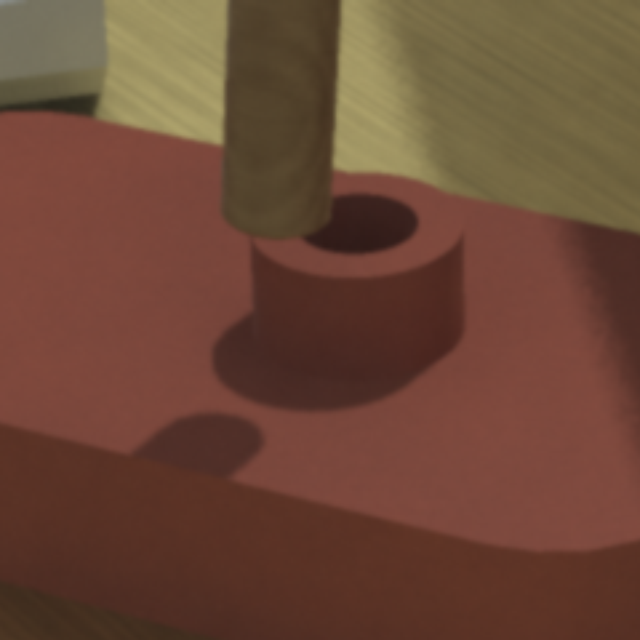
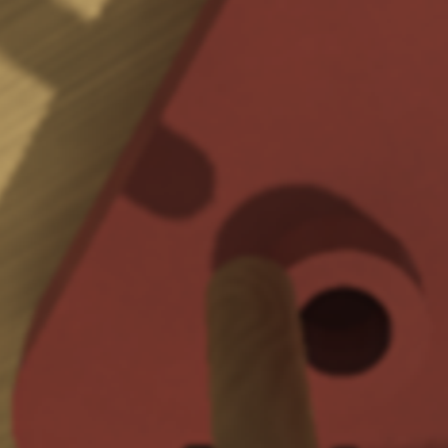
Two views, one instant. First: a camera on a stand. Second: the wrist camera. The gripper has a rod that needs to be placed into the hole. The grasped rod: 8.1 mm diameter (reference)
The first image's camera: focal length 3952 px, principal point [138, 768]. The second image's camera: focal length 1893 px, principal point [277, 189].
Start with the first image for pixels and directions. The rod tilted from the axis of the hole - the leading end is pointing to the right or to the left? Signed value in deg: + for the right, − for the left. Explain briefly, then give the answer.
Leading end at [275, 216]
10 mm back along its center line: [280, 91]
If it were straight, that would be at [270, 93]
The difference has a component of 9.9 px to the right
At about 13.92 px/mm, that's 9.9 / 13.92 = 0.7 mm
Its back end leans asin(0.7 / 10) = 4° that way, so its leading end points to the left
=> -4

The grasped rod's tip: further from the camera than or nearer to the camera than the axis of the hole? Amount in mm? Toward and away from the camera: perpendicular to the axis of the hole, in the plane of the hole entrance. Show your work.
The first image: leading end at [275, 216], hole at [356, 223]
The second image: leading end at [250, 295], hole at [342, 332]
Let g be the gap along the axis, d the offset away from the first image's camera, and s the offset to the right in the first image
s ≈ -6.1 mm
In the first image it looks 0.7 mm out along the axis: 0.87 g + 0.49 d + 0.01 s = 0.7
In the second image it looks -7.7 mm across the axis (right is positive): 0.99 d - 0.17 s = -7.7
Solving: g = 5.8 mm, d = -8.8 mm
=> Nearer, 8.8 mm

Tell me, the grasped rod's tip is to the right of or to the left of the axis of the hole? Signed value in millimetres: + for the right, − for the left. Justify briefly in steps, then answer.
Leading end at [275, 216], hole at [356, 223]
Gap along the axis ≈ 5.8 mm
Pushed straight in, it lands at [278, 285]
Its miss has a component of 80.7 px to the left
Scale that way ≈ 13.33 px/mm
Offset = 80.7 / 13.33 = 6.1 mm
=> -6.1
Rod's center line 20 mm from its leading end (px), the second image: [261, 411]
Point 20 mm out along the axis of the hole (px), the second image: [357, 431]
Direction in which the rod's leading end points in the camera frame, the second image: [-0.06, -0.41, 0.91]
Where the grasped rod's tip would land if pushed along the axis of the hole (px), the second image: [249, 270]
